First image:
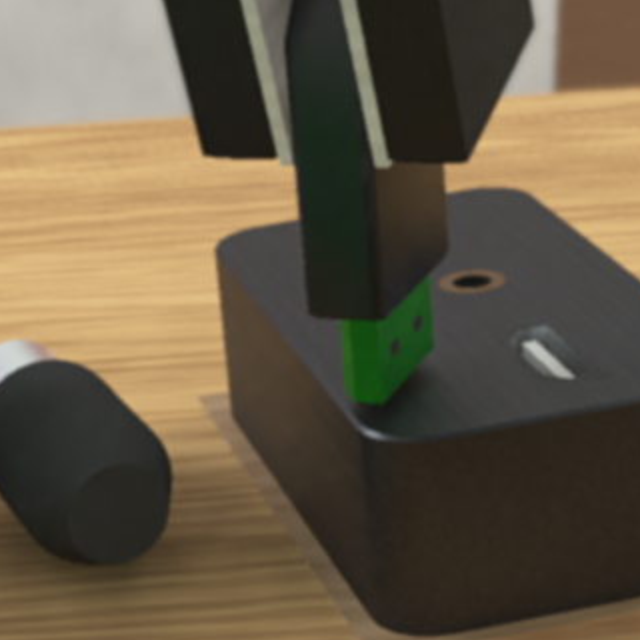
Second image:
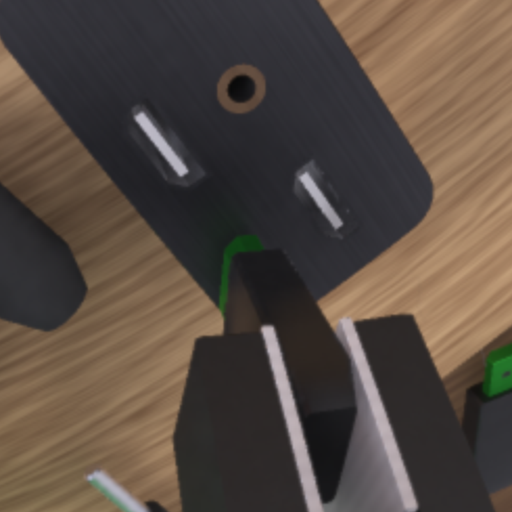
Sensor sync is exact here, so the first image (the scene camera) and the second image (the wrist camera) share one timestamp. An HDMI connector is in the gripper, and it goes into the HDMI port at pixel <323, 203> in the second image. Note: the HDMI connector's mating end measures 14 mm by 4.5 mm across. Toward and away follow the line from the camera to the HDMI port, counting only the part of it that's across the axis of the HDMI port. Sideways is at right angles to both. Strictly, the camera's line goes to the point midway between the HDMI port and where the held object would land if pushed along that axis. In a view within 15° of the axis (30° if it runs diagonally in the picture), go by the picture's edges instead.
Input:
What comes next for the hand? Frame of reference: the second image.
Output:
Twist the HDMI connector 37° anticlockwise, as seen from its rear end. Shift the HDMI connector 16 mm to the right and 2 mm toward the viewer. Then slide it straight in.
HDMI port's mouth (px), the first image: (548, 353)
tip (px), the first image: (386, 376)
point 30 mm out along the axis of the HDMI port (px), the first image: (535, 43)
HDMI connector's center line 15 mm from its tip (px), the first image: (375, 224)
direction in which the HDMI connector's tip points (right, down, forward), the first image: [0.13, 0.89, 0.43]
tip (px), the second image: (236, 277)
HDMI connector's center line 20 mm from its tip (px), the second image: (272, 354)
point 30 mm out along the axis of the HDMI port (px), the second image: (407, 309)
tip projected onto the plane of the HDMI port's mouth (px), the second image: (234, 273)
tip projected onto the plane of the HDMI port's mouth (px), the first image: (387, 386)
